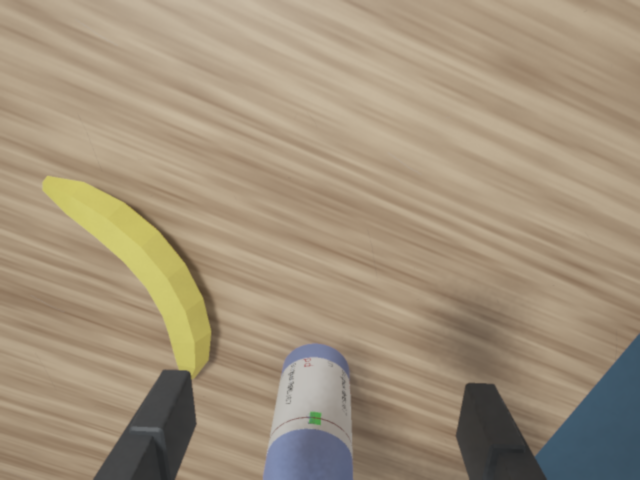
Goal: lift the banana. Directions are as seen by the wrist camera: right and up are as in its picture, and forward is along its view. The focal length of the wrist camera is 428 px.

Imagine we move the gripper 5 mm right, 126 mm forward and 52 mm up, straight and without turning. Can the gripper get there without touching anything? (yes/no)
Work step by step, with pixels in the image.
Path of the gripper's tip: (326, 403) to (332, 213)
Height above the table: 164 mm to 27 mm
Nothing is in the way.
Answer: yes

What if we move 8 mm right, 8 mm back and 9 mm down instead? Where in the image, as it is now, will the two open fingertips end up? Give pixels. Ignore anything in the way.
(218, 454) and (507, 468)

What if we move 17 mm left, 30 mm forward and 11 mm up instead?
(167, 326) and (371, 334)

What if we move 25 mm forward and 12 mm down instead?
(219, 405) and (431, 415)

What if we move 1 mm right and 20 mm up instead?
(200, 313) and (465, 323)

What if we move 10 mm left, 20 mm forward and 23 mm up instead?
(178, 290) and (399, 299)

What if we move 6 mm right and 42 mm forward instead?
(249, 353) and (436, 360)
